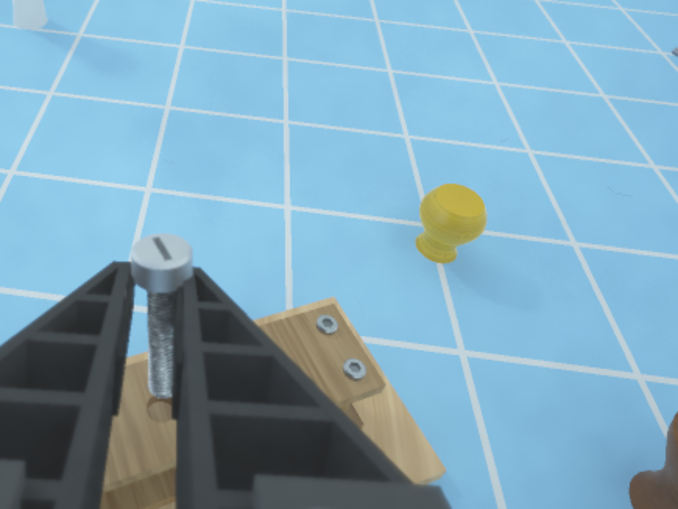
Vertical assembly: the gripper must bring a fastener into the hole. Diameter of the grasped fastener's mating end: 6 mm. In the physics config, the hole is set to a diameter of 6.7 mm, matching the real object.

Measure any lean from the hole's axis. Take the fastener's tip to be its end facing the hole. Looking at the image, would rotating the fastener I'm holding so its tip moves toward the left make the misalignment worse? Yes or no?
No

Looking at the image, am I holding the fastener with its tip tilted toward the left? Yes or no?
No

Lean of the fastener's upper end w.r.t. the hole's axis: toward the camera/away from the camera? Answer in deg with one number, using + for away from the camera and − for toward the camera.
15

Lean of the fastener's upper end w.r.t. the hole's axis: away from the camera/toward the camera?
away

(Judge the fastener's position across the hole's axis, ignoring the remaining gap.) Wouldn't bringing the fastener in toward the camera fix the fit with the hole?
No

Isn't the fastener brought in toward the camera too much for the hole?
Yes

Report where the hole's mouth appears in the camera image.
(161, 407)

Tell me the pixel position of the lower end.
(163, 387)

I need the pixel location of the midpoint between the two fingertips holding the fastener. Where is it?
(155, 287)

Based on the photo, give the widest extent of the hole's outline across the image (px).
30

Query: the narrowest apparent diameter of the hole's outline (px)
29

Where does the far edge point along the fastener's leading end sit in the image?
(164, 377)

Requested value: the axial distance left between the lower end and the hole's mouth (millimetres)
12.0

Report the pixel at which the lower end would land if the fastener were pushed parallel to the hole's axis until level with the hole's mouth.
(160, 415)

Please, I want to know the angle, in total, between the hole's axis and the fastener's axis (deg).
16
